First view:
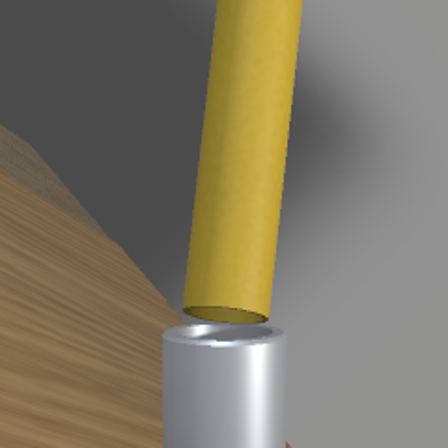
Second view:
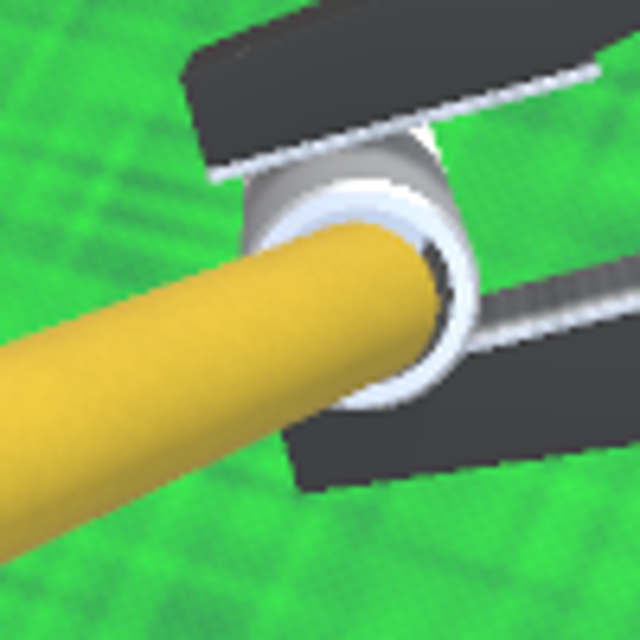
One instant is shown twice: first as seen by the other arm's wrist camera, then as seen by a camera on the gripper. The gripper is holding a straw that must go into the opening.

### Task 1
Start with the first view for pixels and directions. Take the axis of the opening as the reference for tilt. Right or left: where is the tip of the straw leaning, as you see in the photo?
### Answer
left

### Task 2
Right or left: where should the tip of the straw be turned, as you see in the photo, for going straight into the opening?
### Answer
right

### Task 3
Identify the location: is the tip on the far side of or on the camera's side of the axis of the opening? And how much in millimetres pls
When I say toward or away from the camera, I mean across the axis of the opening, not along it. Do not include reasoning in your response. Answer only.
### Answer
0 mm

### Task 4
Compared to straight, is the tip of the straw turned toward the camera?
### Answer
Yes

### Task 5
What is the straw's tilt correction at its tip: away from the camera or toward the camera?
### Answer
The tip needs 18.7° away from the camera.
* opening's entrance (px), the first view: (224, 331)
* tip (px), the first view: (225, 315)
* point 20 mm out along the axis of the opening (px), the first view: (225, 127)
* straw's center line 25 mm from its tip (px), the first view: (251, 77)
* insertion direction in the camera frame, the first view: [0.00, 0.97, 0.23]
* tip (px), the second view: (356, 302)
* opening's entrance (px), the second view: (358, 297)
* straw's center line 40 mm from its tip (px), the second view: (67, 424)
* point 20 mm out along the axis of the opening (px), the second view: (368, 364)
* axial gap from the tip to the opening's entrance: 2 mm
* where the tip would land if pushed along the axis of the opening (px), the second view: (355, 297)
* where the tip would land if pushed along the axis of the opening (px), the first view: (225, 331)

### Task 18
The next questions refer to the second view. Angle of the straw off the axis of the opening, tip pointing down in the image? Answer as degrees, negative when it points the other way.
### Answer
0.3
